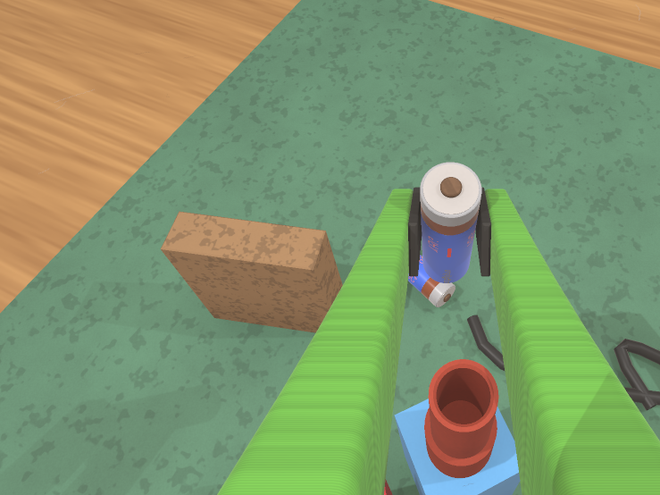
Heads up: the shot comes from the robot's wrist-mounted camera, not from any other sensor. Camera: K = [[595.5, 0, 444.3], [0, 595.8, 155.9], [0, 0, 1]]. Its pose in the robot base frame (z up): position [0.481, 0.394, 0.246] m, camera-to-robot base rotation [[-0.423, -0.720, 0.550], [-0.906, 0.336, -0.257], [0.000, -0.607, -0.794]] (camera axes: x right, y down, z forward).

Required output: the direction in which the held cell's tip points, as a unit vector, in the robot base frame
[0.14, -0.04, -0.99]
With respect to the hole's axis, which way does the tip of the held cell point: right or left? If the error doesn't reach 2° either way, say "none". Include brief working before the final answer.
Tip at (446, 260)
50 mm back along its center line: (451, 188)
If it were straight, that would be at (446, 161)
The difference has a component of 5.6 px right
At about 4.29 px/mm, that's 5.6 / 4.29 = 1.3 mm
Its top leans asin(1.3 / 50) = 1° that way, so its tip points left
=> none
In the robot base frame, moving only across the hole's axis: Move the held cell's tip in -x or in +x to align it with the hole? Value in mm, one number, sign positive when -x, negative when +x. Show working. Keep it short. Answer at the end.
Move right ≈ 6.3 mm, along [-0.46, -0.89, 0.00]
Move away from the camera ≈ -37.8 mm, along [0.89, -0.46, 0.00]
x: 6.3 × -0.46 + -37.8 × 0.89 = -36.5 mm
=> 36.5
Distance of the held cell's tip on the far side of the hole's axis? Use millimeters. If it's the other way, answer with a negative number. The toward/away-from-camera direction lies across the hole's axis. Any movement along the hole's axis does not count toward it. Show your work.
Tip at (446, 260), hole at (463, 394)
Gap along the axis ≈ 3.9 mm
Pushed straight in, it lands at (446, 266)
Its miss has a component of 126.5 px away from the camera
Scale that way ≈ 3.35 px/mm
Offset = 126.5 / 3.35 = 37.8 mm
=> 37.8
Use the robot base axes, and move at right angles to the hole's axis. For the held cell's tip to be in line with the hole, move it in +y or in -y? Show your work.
Move right ≈ 6.3 mm, along [-0.46, -0.89, 0.00]
Move away from the camera ≈ -37.8 mm, along [0.89, -0.46, 0.00]
y: 6.3 × -0.89 + -37.8 × -0.46 = 11.8 mm
=> +y
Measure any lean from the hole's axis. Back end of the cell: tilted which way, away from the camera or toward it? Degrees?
Toward the camera, 8°
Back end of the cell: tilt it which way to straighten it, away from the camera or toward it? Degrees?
Away from the camera, 8°
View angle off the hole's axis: 16°
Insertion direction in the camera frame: [0.00, 0.61, 0.79]
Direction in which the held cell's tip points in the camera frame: [-0.02, 0.48, 0.87]
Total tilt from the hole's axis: 8°
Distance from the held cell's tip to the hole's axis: 38.3 mm
